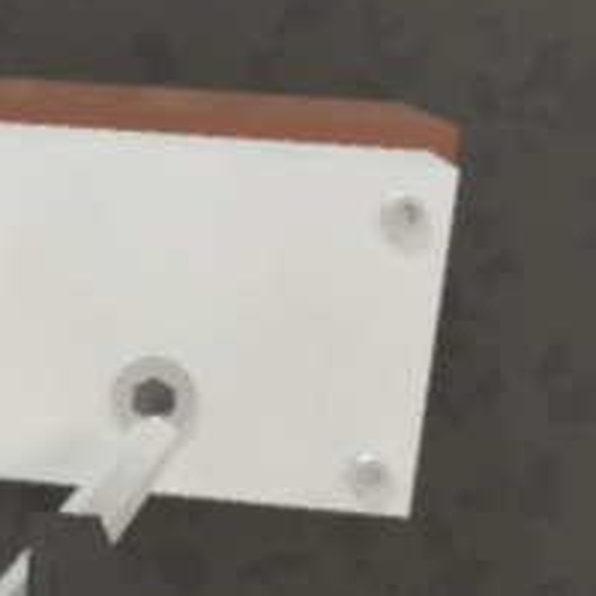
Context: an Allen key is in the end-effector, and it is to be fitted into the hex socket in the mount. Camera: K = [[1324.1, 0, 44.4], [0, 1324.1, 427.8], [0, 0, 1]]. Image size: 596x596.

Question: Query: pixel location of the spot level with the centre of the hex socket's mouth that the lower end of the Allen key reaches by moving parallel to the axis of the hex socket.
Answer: (161, 400)
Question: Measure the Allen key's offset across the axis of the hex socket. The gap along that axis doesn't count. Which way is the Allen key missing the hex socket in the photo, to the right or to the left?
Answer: It's missing it to the right.
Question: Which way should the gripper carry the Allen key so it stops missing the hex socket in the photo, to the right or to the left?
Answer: It should carry it to the left.
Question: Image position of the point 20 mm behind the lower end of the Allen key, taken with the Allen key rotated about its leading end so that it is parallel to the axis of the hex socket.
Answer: (145, 497)
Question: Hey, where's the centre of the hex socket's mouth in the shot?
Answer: (153, 399)
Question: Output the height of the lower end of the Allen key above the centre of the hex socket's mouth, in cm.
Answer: 1.6 cm
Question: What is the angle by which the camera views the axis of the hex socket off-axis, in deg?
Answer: 16 deg
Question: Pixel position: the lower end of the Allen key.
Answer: (155, 438)
